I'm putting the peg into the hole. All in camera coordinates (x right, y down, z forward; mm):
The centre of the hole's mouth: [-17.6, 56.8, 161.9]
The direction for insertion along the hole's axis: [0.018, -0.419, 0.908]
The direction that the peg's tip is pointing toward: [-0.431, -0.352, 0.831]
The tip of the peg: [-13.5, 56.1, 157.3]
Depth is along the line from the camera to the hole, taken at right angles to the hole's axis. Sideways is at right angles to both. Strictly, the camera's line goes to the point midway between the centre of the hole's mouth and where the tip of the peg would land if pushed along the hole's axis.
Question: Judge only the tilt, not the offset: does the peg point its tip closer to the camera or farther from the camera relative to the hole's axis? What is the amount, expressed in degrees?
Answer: farther, 6°
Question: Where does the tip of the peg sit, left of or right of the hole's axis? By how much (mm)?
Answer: right, 4 mm
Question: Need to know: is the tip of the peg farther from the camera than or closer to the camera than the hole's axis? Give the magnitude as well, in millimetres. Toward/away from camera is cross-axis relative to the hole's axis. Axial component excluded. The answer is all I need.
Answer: closer, 3 mm
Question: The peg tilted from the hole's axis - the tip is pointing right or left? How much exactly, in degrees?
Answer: left, 26°
